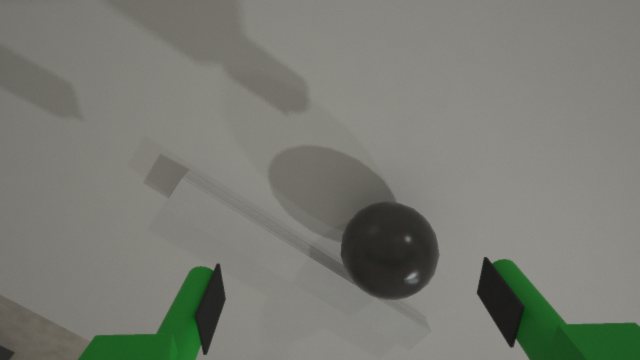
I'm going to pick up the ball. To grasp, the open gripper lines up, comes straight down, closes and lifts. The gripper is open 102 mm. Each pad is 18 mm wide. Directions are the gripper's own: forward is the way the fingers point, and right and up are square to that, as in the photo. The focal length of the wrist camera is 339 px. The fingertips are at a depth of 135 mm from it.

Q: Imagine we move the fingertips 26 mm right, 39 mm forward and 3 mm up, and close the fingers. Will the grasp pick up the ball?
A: No.
